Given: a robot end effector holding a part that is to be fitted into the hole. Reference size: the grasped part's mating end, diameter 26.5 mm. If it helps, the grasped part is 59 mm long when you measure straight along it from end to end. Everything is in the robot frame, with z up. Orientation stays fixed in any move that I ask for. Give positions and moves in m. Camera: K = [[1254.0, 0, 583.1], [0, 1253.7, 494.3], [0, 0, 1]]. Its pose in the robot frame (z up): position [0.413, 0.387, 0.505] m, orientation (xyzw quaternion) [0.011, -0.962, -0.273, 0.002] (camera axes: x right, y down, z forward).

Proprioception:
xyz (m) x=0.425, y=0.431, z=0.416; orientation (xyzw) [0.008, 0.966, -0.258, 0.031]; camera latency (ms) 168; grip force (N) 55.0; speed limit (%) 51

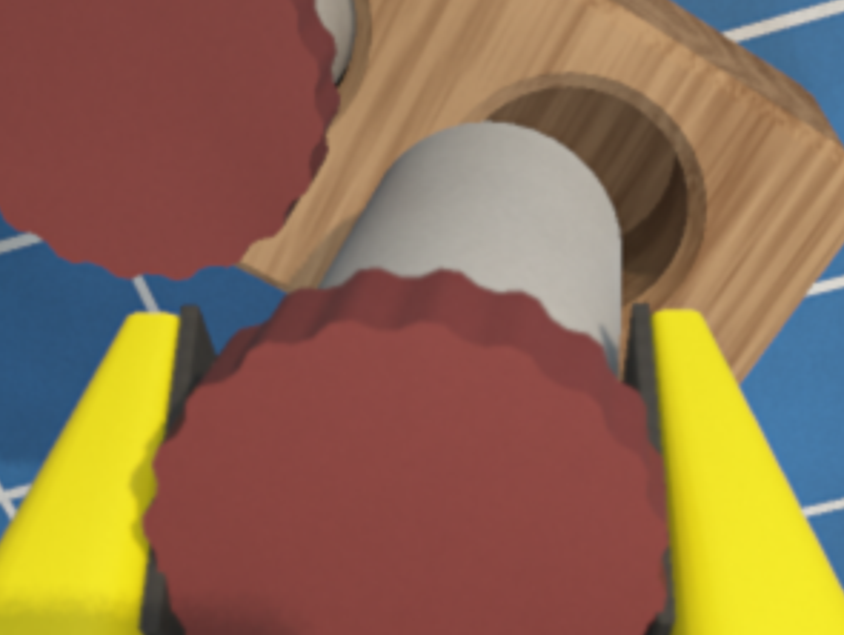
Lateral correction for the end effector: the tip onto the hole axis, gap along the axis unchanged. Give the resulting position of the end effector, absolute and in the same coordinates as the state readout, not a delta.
x=0.417, y=0.432, z=0.416
